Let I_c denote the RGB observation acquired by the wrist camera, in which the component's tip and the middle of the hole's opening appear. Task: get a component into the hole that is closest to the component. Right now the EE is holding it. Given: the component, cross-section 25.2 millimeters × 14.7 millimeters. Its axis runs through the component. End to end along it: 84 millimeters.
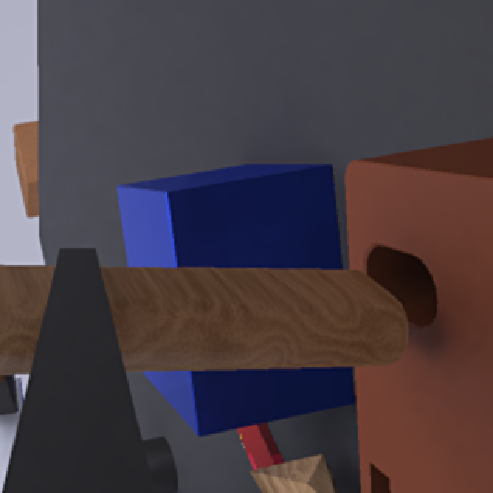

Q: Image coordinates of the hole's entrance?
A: (396, 285)

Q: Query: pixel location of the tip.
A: (368, 315)

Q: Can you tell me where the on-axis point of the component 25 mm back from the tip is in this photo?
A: (260, 316)

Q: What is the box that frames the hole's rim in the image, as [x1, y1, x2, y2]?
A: [364, 245, 435, 327]

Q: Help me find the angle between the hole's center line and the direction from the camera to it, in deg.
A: 59°

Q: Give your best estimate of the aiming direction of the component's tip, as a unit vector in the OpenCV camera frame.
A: [0.97, 0.02, 0.25]

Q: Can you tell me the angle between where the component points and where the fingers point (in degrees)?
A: 77°

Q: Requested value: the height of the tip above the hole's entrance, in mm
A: 9.4 mm

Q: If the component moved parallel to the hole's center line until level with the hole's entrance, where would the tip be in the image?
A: (409, 307)

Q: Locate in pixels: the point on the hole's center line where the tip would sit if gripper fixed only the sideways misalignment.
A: (356, 292)

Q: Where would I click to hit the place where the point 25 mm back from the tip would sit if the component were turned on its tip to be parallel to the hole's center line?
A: (255, 338)

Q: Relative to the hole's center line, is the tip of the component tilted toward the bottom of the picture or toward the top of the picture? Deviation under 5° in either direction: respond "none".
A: down

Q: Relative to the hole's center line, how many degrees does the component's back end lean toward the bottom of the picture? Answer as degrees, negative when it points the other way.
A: -10

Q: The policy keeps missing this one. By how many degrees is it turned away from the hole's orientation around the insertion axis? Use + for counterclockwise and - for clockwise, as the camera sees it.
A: -14°

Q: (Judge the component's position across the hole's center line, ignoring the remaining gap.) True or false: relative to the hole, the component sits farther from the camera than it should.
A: False

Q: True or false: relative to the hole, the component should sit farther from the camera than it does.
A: True

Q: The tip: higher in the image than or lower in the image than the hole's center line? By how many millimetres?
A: lower, 5.2 mm

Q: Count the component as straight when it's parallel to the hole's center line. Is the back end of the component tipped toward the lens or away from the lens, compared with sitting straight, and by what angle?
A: Toward the lens, 9°
